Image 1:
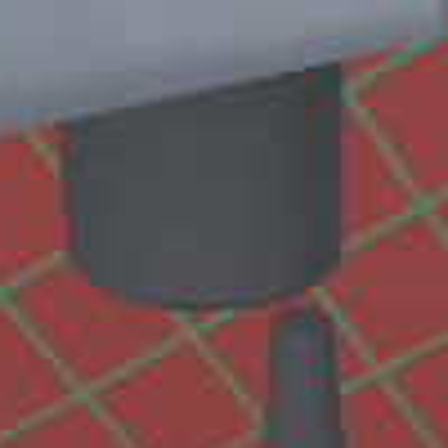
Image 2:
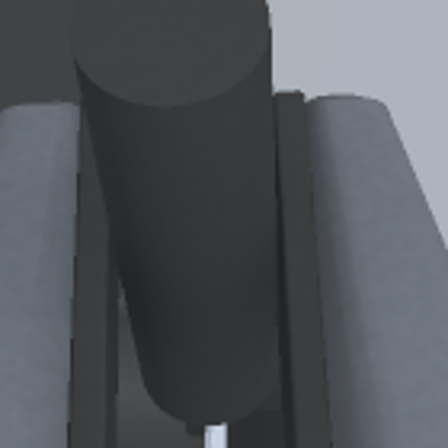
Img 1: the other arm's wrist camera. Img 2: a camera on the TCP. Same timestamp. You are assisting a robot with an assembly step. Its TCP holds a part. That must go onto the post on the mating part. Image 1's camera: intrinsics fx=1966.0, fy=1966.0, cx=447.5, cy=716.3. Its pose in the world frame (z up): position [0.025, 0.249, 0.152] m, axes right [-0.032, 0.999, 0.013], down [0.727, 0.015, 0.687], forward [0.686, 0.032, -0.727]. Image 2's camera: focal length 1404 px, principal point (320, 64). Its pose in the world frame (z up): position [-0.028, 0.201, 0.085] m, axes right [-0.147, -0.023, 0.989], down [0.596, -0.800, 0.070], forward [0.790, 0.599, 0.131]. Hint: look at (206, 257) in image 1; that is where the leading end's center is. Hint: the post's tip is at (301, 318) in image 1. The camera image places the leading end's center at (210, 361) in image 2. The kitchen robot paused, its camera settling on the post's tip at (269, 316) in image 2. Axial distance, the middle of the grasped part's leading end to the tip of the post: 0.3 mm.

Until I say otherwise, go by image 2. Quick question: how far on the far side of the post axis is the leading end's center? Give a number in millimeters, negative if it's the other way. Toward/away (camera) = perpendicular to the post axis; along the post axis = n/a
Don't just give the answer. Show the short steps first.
Image 2: leading end at (210, 361), post at (269, 316)
Image 1: leading end at (206, 257), post at (301, 318)
Let g be the gap along the axis, d the offset away from image 2's camera, and s the offset to the right in image 2
s ≈ -4.1 mm
In image 2 it looks -3.1 mm out along the axis: 0.45 g + 0.89 d + 0.04 s = -3.1
In image 1 it looks 2.1 mm out along the axis: 0.9 g - 0.01 d - 0.43 s = 2.1
Solving: g = 0.3 mm, d = -3.5 mm
Final answer: -3.5

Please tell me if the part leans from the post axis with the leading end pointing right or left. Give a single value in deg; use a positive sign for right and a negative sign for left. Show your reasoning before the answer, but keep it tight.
Leading end at (210, 361)
30 mm back along its center line: (179, 104)
If it were straight, that would be at (197, 106)
The difference has a component of 17.2 px left
At about 19.8 px/mm, that's 17.2 / 19.8 = 0.9 mm
Its back end leans asin(0.9 / 30) = 2° that way, so its leading end points right
Final answer: 2

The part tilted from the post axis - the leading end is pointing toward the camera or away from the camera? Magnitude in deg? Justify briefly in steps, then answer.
If it were straight, the part would be seen about 25° from end-on
It's seen about 25° from end-on
Its back end leans 25 - 25 = 0°
Final answer: 0°
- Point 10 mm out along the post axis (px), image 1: (297, 13)
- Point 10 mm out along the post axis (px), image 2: (271, 245)
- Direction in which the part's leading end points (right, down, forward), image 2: [-0.01, 0.60, 0.80]
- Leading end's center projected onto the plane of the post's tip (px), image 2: (210, 363)
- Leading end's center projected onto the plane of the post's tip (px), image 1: (206, 265)

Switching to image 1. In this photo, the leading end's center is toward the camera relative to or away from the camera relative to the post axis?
Away
